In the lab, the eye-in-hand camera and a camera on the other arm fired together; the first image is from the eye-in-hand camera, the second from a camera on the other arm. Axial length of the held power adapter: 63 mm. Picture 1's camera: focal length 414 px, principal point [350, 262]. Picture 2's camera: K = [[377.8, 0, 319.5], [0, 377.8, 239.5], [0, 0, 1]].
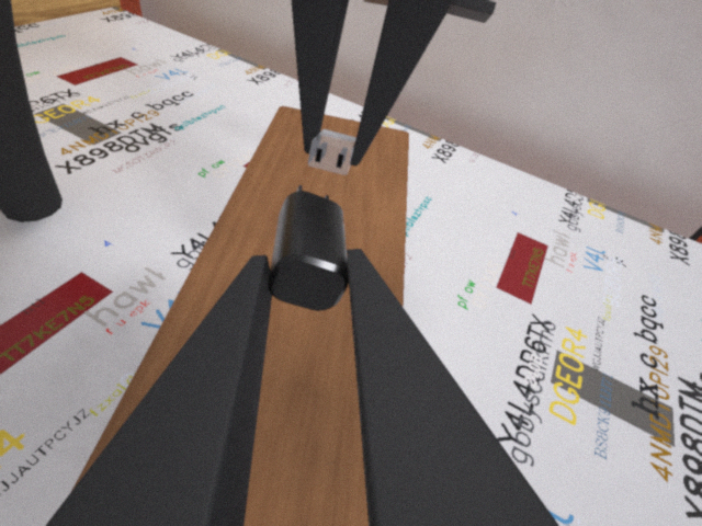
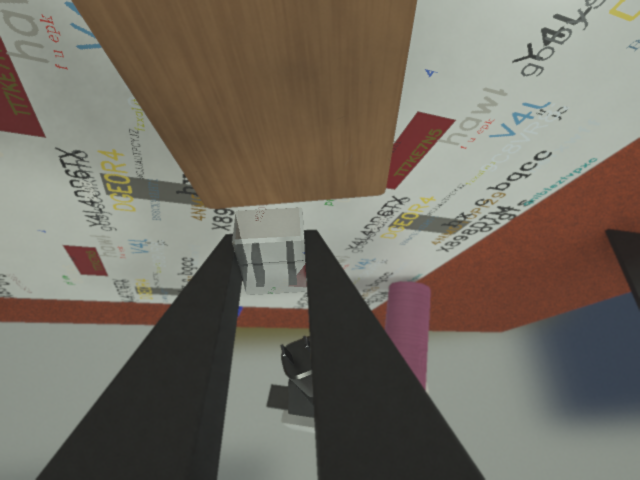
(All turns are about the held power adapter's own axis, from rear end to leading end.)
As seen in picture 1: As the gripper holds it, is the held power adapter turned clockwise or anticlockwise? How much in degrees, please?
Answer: 27° clockwise
